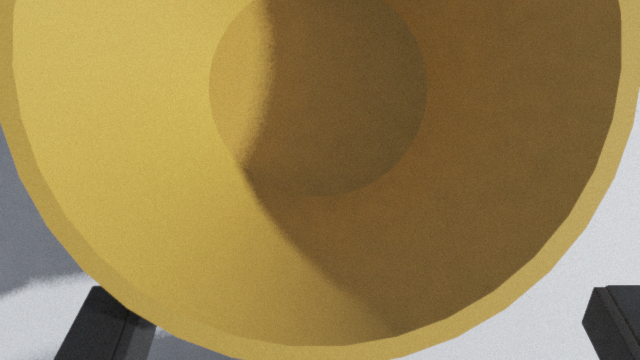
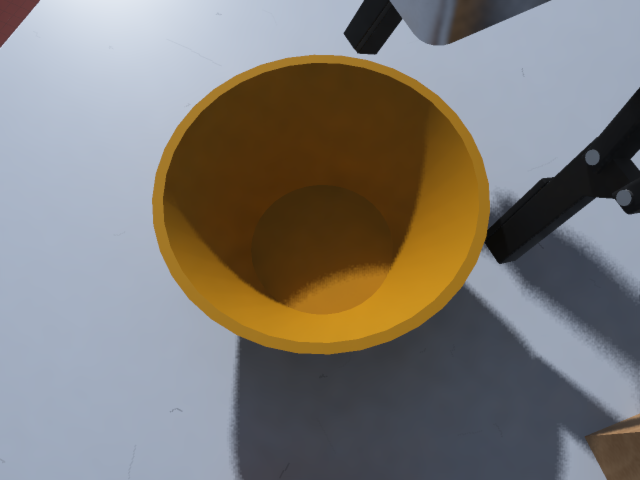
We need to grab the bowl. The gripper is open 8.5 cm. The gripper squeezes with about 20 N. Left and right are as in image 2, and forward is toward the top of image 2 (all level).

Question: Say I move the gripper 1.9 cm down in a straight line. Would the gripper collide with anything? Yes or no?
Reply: No
